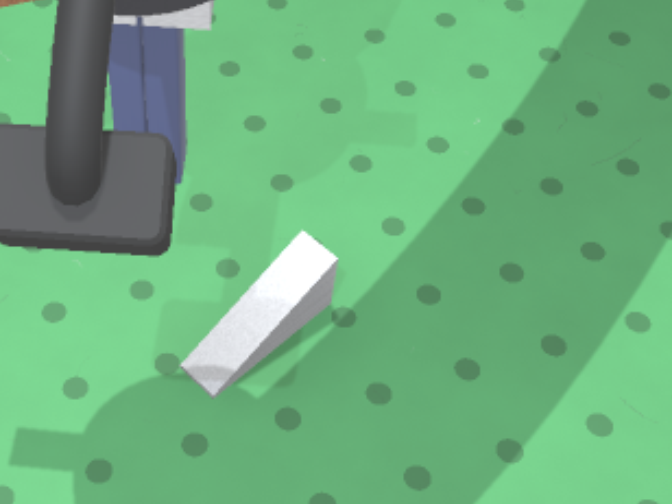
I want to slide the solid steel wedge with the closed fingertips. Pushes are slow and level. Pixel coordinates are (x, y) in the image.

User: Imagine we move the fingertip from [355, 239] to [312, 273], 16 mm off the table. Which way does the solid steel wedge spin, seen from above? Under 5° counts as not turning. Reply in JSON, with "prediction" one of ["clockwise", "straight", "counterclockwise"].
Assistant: {"prediction": "straight"}
